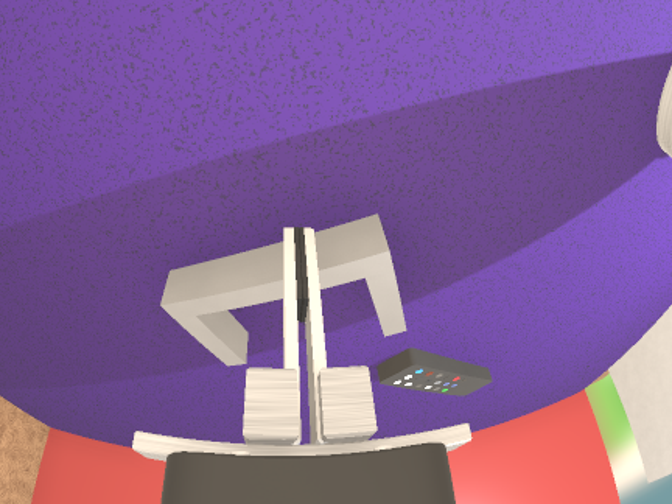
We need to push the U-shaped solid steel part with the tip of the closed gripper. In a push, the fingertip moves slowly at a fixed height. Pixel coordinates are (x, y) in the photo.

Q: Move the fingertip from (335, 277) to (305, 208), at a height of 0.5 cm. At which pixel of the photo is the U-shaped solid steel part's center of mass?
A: (283, 294)

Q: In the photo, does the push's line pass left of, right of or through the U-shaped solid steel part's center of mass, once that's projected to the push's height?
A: Right of it

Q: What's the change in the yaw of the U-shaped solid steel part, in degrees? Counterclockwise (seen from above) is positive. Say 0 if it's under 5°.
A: 27
